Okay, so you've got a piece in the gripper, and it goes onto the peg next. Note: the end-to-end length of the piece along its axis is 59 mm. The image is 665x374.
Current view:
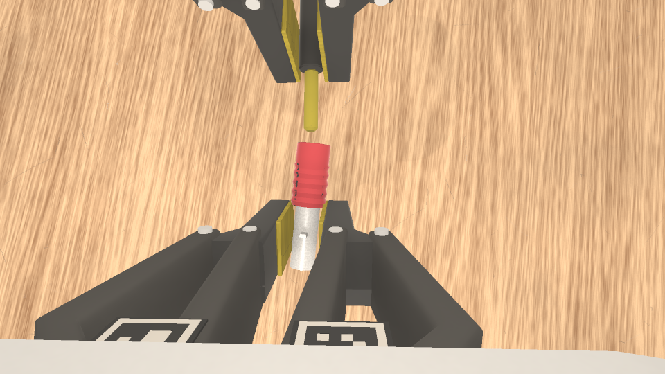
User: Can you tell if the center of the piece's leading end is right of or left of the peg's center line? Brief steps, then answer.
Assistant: Leading end at (314, 143), peg at (310, 130)
Gap along the axis ≈ 4.1 mm
Pushed straight on, it lands at (314, 135)
Its miss has a component of 3.6 px right
Scale that way ≈ 2.19 px/mm
Offset = 3.6 / 2.19 = 1.6 mm
So: Right
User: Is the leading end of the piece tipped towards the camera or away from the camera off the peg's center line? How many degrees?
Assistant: 8° towards
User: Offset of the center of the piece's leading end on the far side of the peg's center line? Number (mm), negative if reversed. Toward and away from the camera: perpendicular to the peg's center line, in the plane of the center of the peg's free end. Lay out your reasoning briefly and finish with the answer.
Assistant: Leading end at (314, 143), peg at (310, 130)
Gap along the axis ≈ 4.1 mm
Pushed straight on, it lands at (314, 135)
Its miss has a component of 4.4 px away from the camera
Scale that way ≈ 0.5 px/mm
Offset = 4.4 / 0.5 = 8.8 mm
So: 8.8
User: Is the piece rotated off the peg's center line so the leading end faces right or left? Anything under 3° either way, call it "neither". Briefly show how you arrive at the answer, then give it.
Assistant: Leading end at (314, 143)
50 mm back along its center line: (303, 248)
If it were straight, that would be at (312, 251)
The difference has a component of 9.2 px left
At about 2.14 px/mm, that's 9.2 / 2.14 = 4.3 mm
Its tail end leans asin(4.3 / 50) = 5° that way, so its leading end points right
So: Right
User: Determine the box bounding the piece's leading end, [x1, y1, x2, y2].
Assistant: [297, 141, 330, 145]
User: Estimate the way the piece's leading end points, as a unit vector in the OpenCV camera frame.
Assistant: [0.10, -0.99, -0.05]
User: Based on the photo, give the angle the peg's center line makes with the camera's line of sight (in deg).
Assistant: 77
